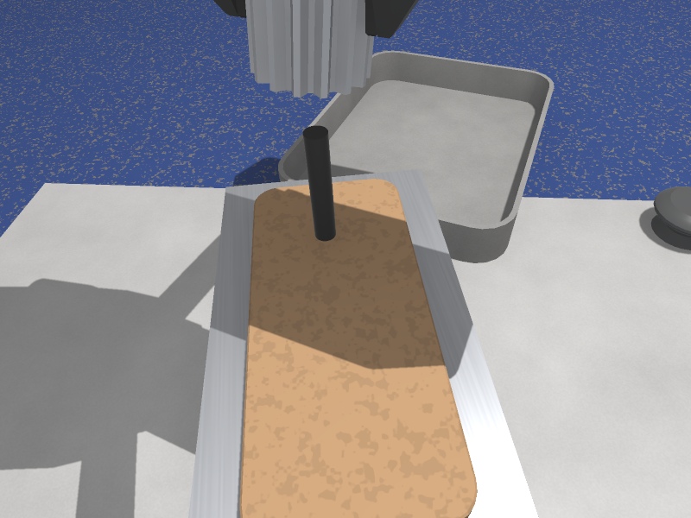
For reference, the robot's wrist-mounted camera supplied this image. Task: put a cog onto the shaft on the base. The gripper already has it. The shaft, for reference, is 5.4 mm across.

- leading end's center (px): (310, 71)
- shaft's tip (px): (315, 132)
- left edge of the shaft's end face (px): (302, 133)
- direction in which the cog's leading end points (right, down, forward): [-0.06, 0.72, 0.69]
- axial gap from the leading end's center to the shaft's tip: 11 mm
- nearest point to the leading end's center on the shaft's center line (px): (310, 81)
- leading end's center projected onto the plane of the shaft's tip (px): (315, 122)
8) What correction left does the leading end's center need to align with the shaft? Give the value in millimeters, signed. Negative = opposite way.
0
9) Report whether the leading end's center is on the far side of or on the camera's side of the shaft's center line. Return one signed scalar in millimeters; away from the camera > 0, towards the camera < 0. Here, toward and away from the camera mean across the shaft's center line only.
4
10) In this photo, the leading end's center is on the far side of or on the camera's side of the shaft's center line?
far side
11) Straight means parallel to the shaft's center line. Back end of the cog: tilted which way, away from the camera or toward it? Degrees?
Away from the camera, 3°
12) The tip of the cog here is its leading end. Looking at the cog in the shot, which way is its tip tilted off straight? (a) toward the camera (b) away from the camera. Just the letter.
a
